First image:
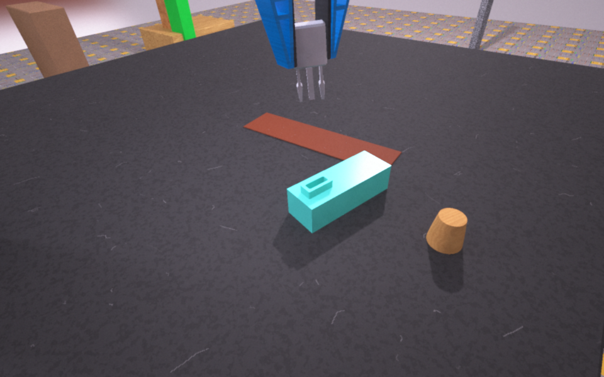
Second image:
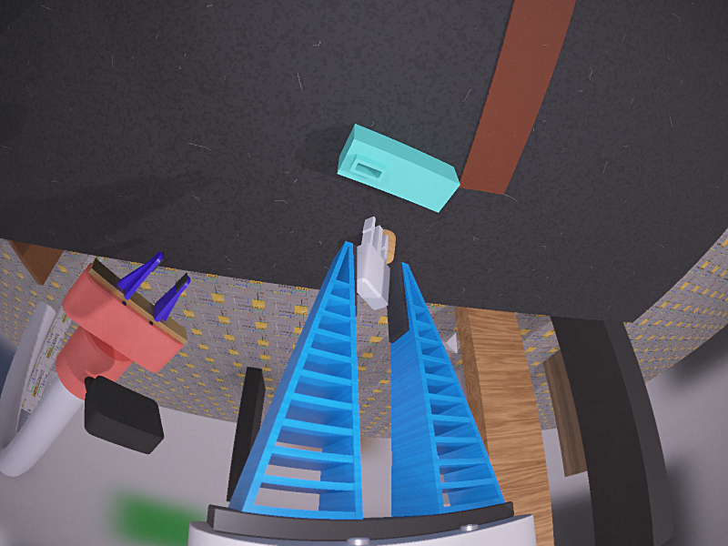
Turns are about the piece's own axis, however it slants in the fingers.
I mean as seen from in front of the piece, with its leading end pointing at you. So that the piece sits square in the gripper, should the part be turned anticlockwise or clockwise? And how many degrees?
31° clockwise

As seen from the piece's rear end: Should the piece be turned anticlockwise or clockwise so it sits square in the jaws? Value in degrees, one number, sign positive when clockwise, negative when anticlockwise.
-31

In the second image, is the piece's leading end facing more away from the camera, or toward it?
away
